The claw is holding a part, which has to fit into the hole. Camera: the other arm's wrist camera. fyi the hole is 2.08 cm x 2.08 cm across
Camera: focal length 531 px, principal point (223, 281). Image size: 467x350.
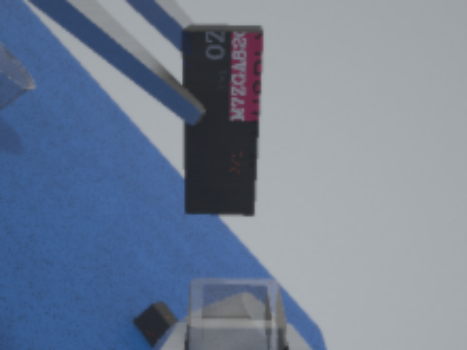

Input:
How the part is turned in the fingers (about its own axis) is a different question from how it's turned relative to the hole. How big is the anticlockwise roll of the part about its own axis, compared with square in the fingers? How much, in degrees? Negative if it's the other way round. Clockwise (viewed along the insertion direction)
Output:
25

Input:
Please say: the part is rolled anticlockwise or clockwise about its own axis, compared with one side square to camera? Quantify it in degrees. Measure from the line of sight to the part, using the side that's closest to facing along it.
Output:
Clockwise, 2°

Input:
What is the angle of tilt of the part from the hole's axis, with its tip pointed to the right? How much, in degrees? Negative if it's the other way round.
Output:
0

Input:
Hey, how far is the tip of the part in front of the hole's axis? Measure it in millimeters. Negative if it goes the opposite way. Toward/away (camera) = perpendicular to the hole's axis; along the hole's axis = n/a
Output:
-7.5

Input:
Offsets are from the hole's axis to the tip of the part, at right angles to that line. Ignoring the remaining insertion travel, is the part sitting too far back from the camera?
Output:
Yes.

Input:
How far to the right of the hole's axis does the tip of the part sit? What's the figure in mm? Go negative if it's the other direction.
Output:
-5.1

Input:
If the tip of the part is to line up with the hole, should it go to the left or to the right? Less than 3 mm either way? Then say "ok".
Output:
Right
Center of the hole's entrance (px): (235, 301)
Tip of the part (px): (221, 203)
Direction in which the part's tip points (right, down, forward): [-0.02, 0.87, 0.49]
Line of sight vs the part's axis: 69°
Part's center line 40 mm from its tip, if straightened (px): (223, 57)
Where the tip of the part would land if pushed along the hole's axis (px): (219, 288)
